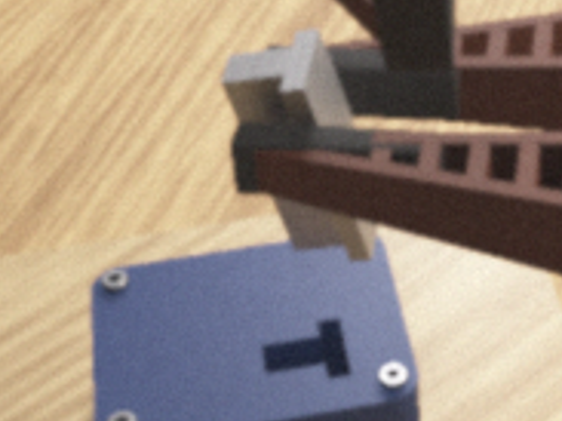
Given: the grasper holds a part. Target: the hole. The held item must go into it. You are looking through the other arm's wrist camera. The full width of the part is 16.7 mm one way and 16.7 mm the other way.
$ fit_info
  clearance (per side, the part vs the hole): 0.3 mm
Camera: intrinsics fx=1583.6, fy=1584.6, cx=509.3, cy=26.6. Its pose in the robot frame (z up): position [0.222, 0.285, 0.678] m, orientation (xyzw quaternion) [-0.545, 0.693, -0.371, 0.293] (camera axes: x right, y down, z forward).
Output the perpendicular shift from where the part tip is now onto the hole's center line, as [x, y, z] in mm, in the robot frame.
[0.1, 8.9, 0.0]
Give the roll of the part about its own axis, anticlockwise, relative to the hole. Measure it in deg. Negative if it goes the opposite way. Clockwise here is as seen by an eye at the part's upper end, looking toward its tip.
-18
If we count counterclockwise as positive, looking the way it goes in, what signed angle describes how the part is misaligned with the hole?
-18°
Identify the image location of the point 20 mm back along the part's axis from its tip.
(308, 161)
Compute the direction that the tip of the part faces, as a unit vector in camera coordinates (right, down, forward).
[0.22, 0.76, 0.61]
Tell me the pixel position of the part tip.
(337, 232)
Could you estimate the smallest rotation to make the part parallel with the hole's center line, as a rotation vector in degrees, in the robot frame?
[13, 2, 0]
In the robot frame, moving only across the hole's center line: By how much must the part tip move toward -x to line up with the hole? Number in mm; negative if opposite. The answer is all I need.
0
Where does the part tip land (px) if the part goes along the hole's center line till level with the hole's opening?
(346, 345)
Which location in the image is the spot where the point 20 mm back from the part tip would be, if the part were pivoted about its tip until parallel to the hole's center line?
(331, 153)
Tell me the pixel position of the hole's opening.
(304, 352)
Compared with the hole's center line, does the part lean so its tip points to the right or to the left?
right
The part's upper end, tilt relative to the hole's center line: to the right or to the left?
left
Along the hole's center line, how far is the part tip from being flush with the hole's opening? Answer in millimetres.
31 mm
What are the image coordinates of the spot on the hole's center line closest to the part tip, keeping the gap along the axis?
(293, 239)
